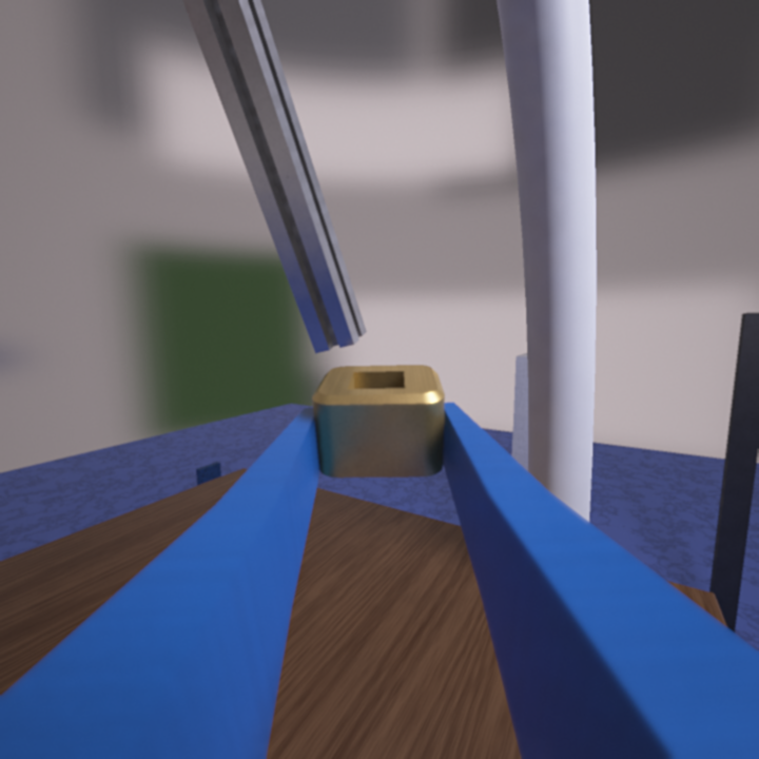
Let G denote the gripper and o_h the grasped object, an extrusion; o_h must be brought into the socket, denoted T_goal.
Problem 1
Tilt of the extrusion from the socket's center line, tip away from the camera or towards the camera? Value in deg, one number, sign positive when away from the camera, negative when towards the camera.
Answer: 1
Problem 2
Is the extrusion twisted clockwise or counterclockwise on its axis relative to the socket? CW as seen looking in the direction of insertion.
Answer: clockwise
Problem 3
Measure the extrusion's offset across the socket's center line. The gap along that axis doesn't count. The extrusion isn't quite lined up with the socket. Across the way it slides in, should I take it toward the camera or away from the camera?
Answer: toward
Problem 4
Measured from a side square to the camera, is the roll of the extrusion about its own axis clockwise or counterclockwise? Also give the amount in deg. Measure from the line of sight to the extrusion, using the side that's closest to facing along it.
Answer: clockwise, 25°
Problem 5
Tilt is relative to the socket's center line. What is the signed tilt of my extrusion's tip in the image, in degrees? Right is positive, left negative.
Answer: 15°
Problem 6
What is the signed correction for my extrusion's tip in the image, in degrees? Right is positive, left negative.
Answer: -15°
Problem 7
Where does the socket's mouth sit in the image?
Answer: x=377, y=379
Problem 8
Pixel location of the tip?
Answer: x=341, y=342
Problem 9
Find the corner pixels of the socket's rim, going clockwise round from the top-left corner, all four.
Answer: x=353, y=371, x=404, y=370, x=405, y=388, x=347, y=389
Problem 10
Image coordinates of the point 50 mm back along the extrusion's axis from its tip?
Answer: x=290, y=194
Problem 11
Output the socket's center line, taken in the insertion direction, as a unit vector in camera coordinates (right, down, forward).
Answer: [0.03, 0.95, 0.32]
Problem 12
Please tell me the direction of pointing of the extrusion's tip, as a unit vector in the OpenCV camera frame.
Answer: [0.29, 0.90, 0.34]
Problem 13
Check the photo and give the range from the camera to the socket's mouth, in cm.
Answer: 11.1 cm
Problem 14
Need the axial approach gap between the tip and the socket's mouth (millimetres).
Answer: 5 mm
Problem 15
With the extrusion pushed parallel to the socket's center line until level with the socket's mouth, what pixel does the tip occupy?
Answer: x=342, y=355
